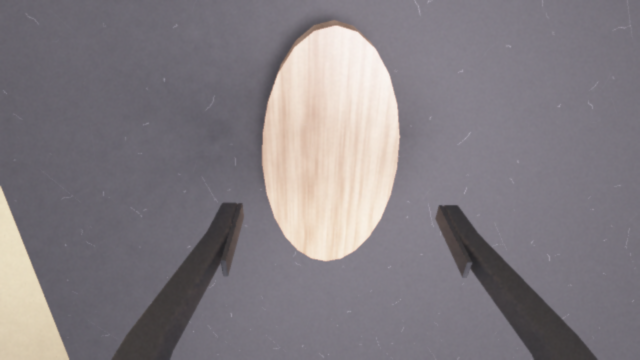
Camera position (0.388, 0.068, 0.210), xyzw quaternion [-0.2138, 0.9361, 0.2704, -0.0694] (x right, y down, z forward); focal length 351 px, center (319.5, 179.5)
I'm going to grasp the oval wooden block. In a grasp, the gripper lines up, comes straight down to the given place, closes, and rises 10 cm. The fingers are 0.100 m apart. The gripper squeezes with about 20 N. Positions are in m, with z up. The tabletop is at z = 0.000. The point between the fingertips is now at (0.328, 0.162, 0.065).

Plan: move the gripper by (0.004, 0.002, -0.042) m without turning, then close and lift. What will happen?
The fingers miss it, and close on air.

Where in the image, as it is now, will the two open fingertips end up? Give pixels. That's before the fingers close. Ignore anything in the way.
(248, 167) and (409, 169)
